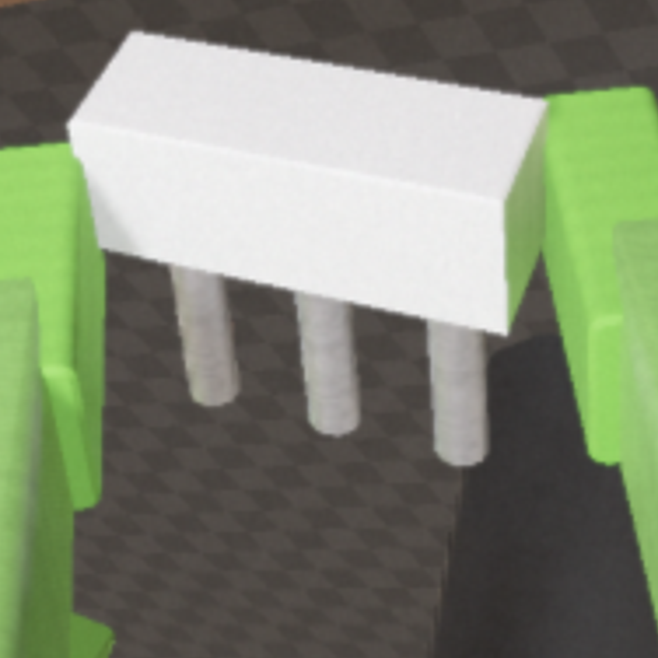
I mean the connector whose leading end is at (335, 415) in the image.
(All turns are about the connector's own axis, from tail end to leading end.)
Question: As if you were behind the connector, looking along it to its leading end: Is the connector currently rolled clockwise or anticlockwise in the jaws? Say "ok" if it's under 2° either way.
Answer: clockwise
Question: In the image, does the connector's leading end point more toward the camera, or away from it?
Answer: away
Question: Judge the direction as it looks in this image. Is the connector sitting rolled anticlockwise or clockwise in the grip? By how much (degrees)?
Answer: clockwise, 24.0°
